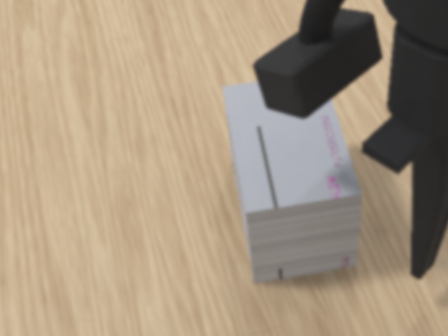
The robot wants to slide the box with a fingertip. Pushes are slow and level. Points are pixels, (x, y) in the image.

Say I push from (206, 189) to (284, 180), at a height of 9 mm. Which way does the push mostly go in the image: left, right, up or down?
right

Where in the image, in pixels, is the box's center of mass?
(289, 175)

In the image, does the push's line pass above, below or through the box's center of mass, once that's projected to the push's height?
Above it

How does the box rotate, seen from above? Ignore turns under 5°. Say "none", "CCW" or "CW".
CW
